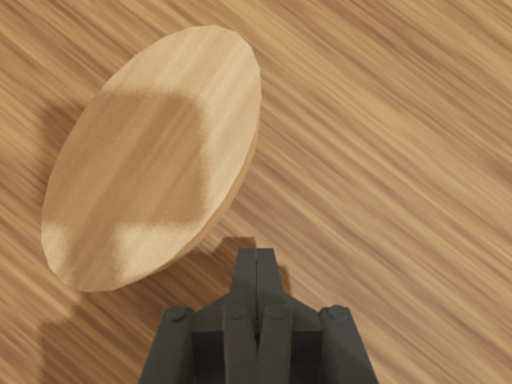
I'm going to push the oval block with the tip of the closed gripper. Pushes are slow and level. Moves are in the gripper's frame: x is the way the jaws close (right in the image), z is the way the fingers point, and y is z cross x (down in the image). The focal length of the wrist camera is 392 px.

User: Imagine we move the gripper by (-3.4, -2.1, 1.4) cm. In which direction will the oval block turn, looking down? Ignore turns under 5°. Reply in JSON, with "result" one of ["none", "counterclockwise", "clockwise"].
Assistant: {"result": "clockwise"}

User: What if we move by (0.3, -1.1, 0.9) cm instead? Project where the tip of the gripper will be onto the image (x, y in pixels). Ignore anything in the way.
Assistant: (264, 232)

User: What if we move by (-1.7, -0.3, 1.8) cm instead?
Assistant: (210, 238)
